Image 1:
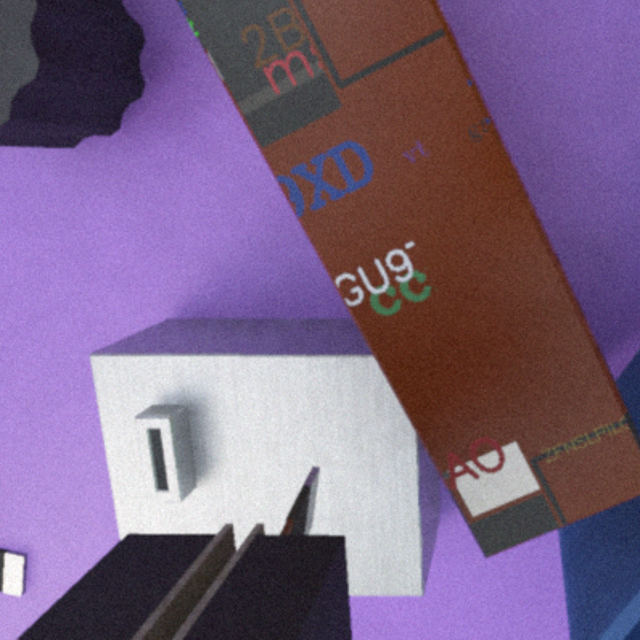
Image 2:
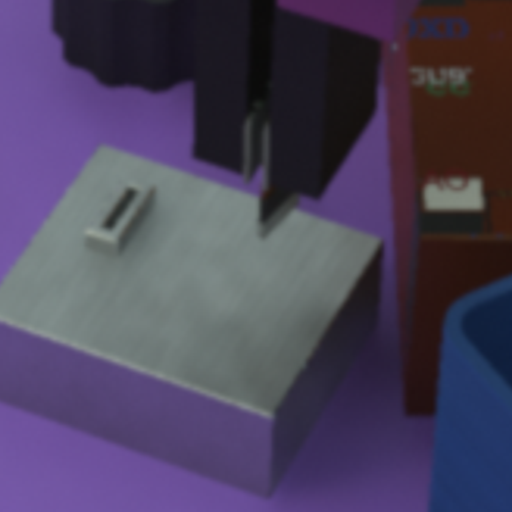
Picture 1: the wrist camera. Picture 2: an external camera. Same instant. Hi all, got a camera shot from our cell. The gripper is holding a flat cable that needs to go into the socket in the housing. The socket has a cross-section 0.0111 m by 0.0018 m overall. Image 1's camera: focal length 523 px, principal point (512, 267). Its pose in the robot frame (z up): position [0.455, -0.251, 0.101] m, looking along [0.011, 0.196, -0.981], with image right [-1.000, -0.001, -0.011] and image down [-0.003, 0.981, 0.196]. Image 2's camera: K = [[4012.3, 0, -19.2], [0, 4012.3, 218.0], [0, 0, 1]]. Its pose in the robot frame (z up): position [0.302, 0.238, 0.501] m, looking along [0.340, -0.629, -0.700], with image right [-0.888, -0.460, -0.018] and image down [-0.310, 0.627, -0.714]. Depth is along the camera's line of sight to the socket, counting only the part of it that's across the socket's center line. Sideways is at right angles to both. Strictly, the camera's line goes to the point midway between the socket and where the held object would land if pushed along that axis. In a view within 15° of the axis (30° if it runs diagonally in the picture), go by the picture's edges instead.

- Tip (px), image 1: (312, 496)
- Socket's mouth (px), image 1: (157, 460)
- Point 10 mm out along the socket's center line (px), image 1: (111, 499)
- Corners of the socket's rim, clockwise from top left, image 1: (147, 429), (158, 429), (167, 491), (157, 491)
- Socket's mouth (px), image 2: (120, 207)
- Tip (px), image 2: (278, 219)
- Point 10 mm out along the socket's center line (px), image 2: (121, 164)
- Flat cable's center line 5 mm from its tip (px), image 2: (279, 200)
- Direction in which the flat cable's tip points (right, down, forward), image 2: [0.02, 0.64, 0.76]
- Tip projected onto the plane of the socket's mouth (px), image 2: (276, 259)
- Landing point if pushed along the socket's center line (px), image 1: (334, 460)
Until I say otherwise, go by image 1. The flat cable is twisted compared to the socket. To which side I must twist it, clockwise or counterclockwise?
Counterclockwise
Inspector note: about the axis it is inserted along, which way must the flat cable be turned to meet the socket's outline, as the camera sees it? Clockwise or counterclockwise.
counterclockwise
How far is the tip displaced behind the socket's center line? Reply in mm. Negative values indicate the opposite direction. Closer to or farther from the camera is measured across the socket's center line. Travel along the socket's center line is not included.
-19.9
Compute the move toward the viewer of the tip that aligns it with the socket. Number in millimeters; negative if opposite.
-19.9
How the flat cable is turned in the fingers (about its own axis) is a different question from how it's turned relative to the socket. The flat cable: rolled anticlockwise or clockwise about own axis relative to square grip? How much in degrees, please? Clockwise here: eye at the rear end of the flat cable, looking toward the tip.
Clockwise, 12°
